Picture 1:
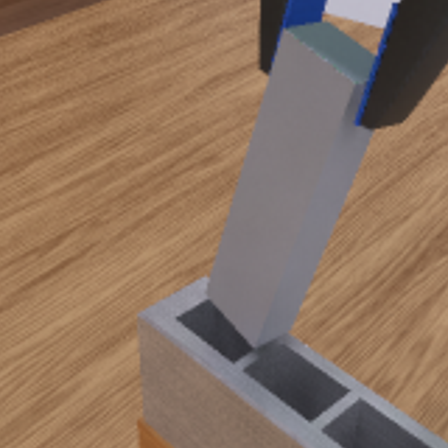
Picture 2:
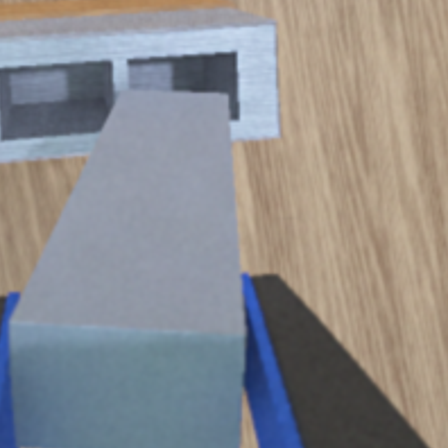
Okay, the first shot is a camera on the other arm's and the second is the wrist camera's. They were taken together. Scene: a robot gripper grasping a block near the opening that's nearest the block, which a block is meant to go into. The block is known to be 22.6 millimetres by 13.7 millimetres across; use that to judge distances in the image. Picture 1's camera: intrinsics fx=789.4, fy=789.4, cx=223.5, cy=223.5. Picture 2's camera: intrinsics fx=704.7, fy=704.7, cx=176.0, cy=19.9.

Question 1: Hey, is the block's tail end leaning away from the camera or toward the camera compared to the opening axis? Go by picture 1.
Toward
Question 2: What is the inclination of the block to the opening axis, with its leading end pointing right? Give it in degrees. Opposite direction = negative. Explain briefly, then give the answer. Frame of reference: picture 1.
Leading end at [247, 312]
50 mm back along its center line: [296, 174]
If it were straight, that would be at [253, 157]
The difference has a component of 43.1 px right
At about 4.11 px/mm, that's 43.1 / 4.11 = 10.5 mm
Its tail end leans asin(10.5 / 50) = 12° that way, so its leading end points left
Answer: -12
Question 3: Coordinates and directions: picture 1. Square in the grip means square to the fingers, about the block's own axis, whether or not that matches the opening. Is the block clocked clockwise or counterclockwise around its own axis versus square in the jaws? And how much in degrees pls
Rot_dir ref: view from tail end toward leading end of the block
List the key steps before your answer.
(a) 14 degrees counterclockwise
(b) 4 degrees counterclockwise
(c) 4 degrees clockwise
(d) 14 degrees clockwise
Across its leading end, its midline runs from [223, 286] to [272, 340]
Square in the fingers, that would run from [221, 286] to [274, 339]
So it's rolled about 4° clockwise
Answer: c
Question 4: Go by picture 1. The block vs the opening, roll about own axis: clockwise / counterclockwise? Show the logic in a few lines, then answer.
Across its leading end, its midline runs from [223, 286] to [272, 340]
Matched to the opening, that would run from [221, 286] to [274, 338]
So it's rolled about 4° clockwise
Answer: Clockwise
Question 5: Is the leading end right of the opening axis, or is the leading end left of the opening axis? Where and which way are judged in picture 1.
Right
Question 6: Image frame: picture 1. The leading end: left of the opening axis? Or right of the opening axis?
Right
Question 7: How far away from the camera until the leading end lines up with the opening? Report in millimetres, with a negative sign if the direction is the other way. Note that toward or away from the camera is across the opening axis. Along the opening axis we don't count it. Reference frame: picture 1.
-1.8
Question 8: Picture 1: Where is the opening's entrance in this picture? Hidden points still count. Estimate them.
[223, 327]
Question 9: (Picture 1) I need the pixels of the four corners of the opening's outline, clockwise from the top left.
[174, 318], [214, 294], [274, 336], [233, 363]
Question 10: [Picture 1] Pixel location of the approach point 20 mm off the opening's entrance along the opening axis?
[224, 271]
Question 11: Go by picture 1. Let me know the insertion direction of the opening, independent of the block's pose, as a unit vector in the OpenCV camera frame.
[-0.01, 0.82, 0.57]
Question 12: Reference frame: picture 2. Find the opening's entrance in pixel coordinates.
[184, 90]
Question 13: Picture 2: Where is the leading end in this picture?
[173, 122]
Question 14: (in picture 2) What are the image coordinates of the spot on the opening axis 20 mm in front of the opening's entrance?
[203, 108]
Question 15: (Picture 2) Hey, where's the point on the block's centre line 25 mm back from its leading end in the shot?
[166, 165]
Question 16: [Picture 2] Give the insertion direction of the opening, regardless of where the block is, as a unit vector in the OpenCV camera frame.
[-0.17, -0.08, 0.98]
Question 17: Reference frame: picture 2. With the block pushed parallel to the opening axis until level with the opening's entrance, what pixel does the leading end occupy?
[170, 117]
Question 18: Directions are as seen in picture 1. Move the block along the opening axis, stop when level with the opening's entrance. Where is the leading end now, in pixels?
[246, 323]
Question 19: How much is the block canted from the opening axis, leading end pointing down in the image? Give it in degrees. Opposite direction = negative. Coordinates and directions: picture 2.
-5
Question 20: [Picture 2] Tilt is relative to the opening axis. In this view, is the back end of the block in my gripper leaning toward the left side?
Yes
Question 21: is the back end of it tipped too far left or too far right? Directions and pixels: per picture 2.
left
